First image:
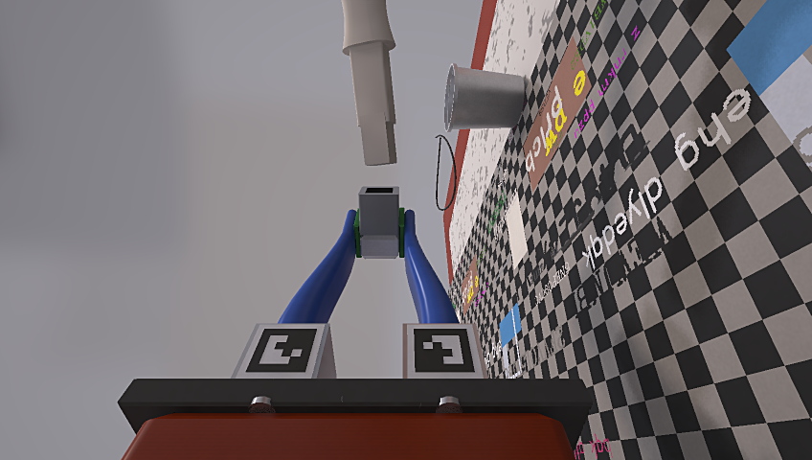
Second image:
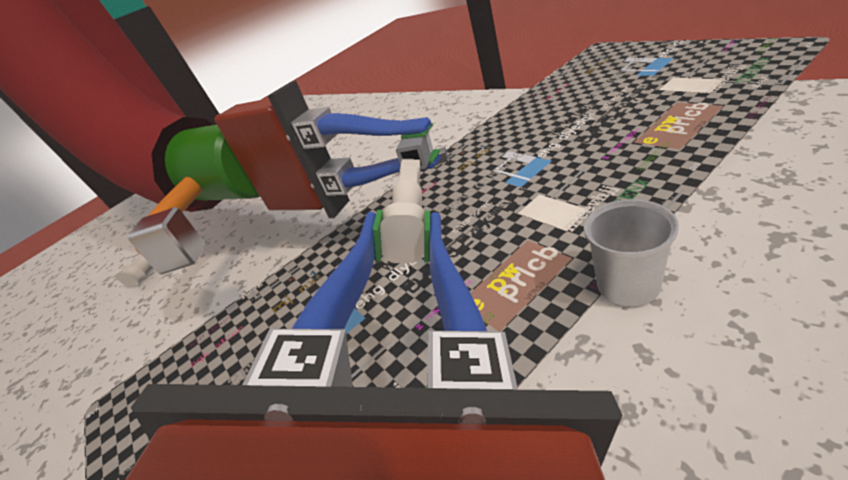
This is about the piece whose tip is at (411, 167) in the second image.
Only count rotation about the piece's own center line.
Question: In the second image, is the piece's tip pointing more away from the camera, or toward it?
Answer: Away

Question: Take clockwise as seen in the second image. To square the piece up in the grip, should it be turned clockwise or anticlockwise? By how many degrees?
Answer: 0 deg
